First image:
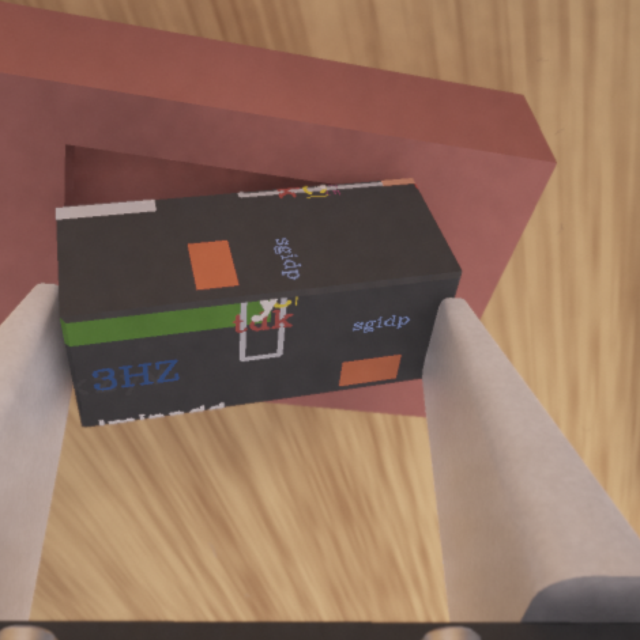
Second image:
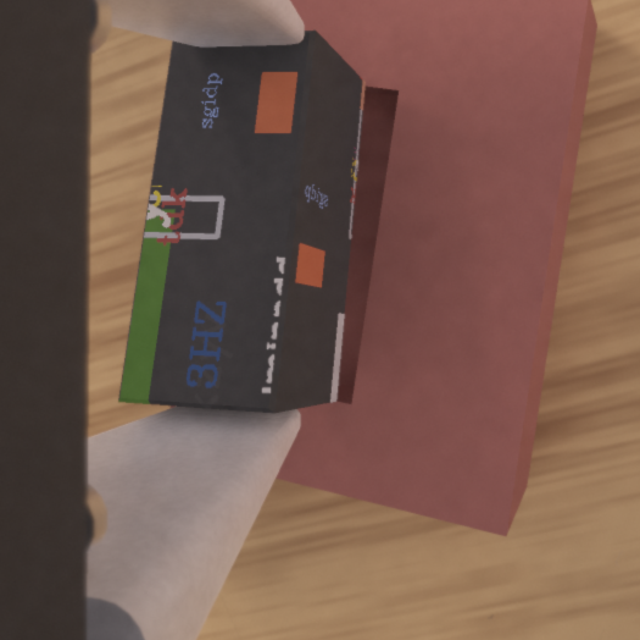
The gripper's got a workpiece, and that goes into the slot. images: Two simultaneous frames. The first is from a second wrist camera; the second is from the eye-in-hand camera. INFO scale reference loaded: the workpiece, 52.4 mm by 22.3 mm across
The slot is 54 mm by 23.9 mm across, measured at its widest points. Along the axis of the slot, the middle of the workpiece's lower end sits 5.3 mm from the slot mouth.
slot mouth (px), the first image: [237, 232]
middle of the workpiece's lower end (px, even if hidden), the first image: [241, 247]
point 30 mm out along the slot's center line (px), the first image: [233, 371]
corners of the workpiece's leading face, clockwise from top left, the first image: [60, 208], [406, 179], [387, 278], [79, 313]
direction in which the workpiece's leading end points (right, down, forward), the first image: [-0.24, -0.69, 0.68]
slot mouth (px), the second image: [310, 236]
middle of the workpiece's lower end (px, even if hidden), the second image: [289, 233]
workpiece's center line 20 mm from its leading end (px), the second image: [226, 211]
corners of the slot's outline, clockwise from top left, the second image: [271, 73], [399, 90], [351, 404], [226, 376]
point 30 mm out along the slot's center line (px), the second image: [209, 245]
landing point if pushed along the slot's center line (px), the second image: [303, 232]
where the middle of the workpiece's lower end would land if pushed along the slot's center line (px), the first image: [241, 226]
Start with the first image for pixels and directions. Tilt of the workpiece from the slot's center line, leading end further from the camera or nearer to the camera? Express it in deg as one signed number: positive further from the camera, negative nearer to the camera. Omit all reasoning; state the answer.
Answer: -2
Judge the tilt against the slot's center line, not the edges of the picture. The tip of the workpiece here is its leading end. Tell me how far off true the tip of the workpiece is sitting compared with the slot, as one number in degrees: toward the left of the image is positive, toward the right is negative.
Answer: 11°
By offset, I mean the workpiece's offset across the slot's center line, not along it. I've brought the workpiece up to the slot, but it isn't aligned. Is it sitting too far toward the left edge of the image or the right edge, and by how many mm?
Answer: The right edge, 1 mm
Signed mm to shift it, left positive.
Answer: 1 mm
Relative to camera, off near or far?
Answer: Near
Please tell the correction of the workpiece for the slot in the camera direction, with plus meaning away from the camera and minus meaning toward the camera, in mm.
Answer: +1 mm
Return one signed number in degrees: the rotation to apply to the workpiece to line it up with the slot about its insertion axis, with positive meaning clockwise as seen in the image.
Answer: 8
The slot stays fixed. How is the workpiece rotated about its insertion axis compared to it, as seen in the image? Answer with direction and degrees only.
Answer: counterclockwise 8 degrees
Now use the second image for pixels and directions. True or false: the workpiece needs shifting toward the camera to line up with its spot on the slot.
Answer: True
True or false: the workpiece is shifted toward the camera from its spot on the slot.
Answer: False
